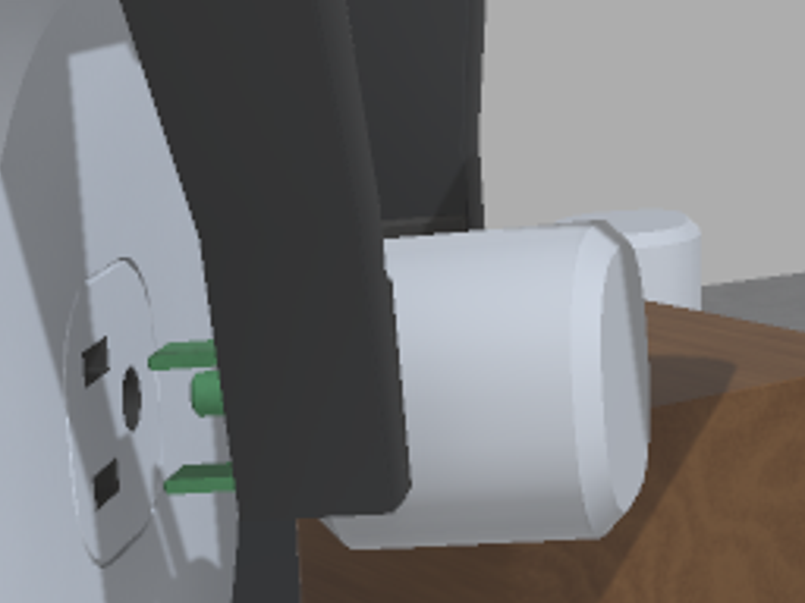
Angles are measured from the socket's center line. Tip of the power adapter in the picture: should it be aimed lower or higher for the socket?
higher
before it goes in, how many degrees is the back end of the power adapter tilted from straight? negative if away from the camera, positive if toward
+2°
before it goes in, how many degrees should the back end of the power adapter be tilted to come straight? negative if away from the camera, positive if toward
-2°
